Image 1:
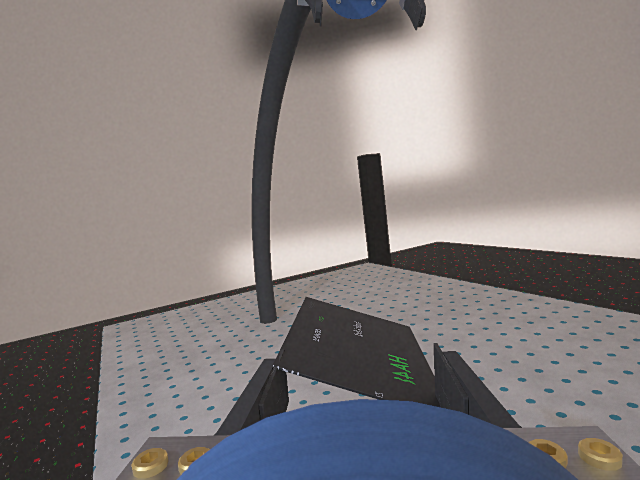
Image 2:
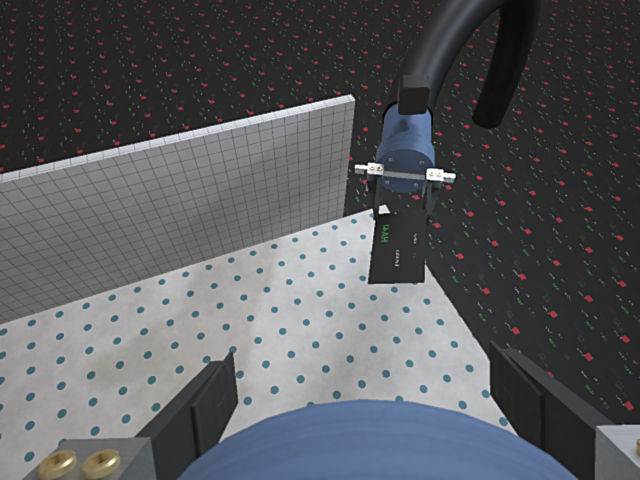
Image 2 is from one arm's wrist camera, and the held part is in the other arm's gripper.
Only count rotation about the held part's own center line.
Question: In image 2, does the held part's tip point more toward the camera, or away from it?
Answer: toward
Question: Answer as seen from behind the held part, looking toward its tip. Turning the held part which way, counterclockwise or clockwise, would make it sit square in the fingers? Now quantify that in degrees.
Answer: 19° counterclockwise
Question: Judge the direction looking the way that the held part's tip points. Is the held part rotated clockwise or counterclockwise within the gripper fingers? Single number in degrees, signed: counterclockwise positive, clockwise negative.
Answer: -19
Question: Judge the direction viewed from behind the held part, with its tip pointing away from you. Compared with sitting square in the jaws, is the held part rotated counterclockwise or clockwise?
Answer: clockwise
